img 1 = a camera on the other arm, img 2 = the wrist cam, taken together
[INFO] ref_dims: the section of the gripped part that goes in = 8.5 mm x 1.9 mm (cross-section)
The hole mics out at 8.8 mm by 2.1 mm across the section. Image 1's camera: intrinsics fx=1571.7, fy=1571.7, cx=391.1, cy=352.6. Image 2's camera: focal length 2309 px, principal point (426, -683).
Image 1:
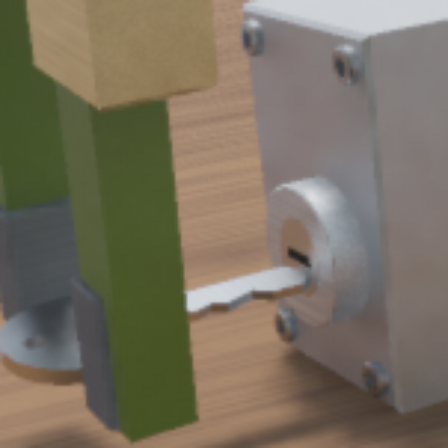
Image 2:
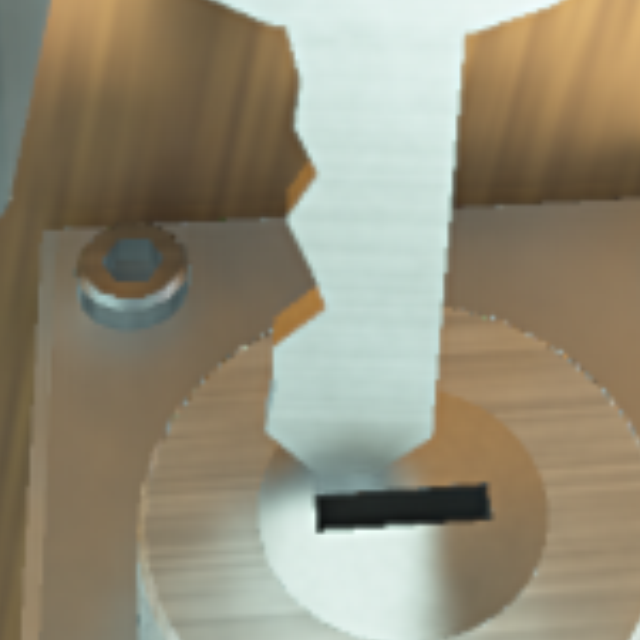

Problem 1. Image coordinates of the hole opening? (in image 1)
(299, 257)

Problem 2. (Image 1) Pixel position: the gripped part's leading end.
(307, 276)

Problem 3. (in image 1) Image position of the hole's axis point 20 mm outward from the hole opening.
(197, 284)

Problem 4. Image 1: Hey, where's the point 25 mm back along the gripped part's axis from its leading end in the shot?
(178, 311)

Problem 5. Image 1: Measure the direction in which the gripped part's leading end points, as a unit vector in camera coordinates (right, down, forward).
[0.86, -0.26, 0.44]

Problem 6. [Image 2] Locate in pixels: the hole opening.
(403, 508)

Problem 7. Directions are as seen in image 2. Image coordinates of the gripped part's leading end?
(344, 460)

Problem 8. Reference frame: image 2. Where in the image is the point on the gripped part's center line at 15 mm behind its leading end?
(357, 239)

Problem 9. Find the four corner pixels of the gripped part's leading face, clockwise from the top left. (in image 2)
(319, 443), (369, 445), (369, 477), (318, 475)

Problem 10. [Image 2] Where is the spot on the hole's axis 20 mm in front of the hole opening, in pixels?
(418, 206)

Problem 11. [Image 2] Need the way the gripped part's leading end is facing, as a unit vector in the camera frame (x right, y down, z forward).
[-0.06, 0.91, 0.41]

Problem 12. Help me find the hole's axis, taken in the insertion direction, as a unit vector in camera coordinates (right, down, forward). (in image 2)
[-0.04, 0.91, 0.41]

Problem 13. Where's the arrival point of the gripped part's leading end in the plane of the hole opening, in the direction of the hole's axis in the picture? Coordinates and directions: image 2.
(344, 462)

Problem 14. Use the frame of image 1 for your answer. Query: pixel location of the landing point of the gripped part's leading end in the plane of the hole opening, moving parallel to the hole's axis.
(308, 275)

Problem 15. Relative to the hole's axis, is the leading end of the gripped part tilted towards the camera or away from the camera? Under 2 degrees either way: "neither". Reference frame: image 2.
neither

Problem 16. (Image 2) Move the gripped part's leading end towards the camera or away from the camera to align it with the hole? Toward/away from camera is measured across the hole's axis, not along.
Towards

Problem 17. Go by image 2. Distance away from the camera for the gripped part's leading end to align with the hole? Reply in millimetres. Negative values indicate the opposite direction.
-2.5

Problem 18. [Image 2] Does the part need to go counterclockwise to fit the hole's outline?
Yes

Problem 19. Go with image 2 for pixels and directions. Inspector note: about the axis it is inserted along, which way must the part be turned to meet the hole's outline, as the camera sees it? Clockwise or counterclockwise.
counterclockwise

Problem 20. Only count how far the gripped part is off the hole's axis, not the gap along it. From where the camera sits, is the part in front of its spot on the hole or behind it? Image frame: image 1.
in front

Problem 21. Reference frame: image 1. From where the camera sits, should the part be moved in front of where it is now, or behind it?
behind

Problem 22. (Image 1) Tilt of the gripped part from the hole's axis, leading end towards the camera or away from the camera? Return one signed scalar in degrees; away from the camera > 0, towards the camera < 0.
-0.9
